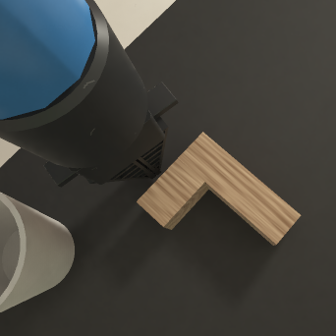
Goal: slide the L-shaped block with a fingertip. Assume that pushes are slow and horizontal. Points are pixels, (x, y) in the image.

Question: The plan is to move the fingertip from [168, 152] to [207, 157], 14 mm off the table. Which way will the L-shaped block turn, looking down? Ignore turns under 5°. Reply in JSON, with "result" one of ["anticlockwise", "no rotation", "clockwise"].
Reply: {"result": "clockwise"}
